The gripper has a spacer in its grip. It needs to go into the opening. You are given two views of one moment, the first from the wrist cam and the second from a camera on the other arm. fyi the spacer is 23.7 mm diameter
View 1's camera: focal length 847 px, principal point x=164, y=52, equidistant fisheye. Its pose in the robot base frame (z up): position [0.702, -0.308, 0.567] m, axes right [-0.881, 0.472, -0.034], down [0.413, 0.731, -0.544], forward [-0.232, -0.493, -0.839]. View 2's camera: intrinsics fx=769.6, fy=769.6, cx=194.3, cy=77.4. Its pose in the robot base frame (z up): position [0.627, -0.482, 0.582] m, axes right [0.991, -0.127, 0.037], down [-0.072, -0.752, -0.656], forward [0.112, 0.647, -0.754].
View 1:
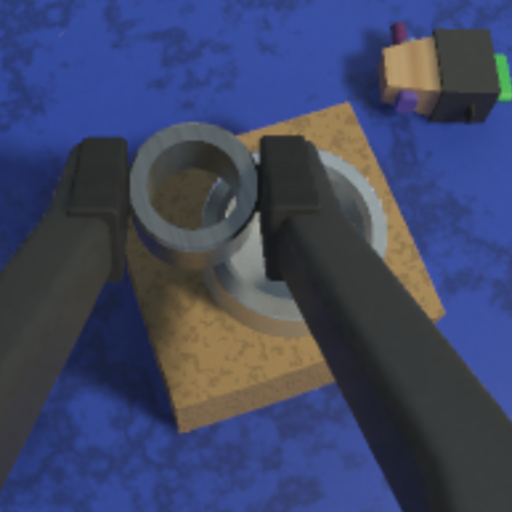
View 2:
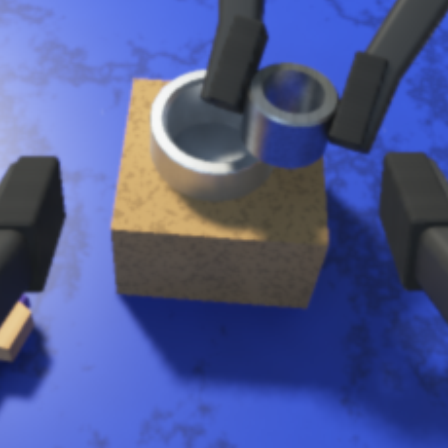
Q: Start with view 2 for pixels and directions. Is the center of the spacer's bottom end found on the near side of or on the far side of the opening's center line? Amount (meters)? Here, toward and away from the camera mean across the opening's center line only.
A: Near side, 0.006 m
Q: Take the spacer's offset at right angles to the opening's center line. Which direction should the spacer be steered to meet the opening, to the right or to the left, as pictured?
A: It should be steered to the left.
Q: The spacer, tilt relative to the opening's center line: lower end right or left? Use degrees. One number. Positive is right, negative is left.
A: -1
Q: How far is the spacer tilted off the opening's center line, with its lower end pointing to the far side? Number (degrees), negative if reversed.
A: -7
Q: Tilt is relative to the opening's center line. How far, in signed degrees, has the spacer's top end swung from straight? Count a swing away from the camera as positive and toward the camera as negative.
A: +7°
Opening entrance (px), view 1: x=295, y=228
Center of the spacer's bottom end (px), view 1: x=193, y=209
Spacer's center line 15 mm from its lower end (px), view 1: x=193, y=186
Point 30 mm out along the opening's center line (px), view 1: x=314, y=163
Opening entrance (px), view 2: x=216, y=118
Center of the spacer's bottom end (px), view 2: x=283, y=134
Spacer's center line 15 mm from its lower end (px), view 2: x=293, y=94
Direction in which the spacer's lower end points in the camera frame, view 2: [-0.08, 0.74, 0.67]
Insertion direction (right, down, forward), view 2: [-0.04, 0.66, 0.75]
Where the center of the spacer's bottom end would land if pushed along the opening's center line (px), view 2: x=281, y=146
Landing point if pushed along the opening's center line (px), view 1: x=193, y=219
